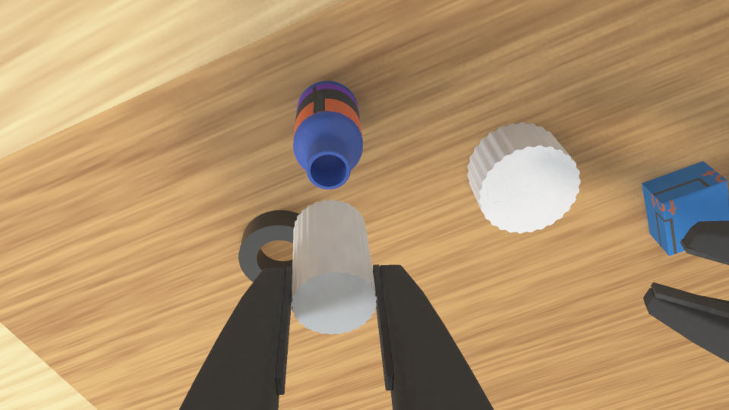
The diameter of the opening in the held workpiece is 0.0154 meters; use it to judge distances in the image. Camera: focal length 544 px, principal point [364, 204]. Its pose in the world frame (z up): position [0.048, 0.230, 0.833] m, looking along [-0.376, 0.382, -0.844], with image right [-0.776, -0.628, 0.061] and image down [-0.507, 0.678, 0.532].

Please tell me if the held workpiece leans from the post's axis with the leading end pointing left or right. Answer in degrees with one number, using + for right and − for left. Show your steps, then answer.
Leading end at [330, 229]
20 mm back along its center line: [332, 278]
If it were straight, that would be at [330, 276]
The difference has a component of 2.2 px right
At about 4.13 px/mm, that's 2.2 / 4.13 = 0.5 mm
Its rear end leans asin(0.5 / 20) = 1° that way, so its leading end points left
Answer: -1
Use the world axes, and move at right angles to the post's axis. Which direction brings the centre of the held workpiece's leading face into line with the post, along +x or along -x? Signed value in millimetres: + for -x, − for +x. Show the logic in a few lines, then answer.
Move right ≈ -0.2 mm, along [-0.79, -0.61, 0.00]
Move to the far side ≈ 0.1 mm, along [-0.61, 0.79, 0.00]
x: -0.2 × -0.79 + 0.1 × -0.61 = 0.1 mm
Answer: -0.1
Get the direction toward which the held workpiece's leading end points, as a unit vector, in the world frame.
[0.04, -0.01, -1.00]
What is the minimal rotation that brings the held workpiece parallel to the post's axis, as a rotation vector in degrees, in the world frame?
[0, 2, 0]
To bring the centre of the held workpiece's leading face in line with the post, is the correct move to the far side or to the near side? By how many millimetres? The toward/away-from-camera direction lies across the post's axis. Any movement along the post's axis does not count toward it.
Far side, 0.1 mm
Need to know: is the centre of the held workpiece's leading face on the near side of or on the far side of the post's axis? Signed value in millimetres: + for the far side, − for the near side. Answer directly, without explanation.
-0.1
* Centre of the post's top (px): [328, 170]
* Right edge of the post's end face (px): [350, 170]
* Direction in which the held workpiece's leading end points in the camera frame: [-0.09, -0.55, 0.83]
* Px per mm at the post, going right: 3.1
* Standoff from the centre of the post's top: 33.9 mm
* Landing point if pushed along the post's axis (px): [329, 170]
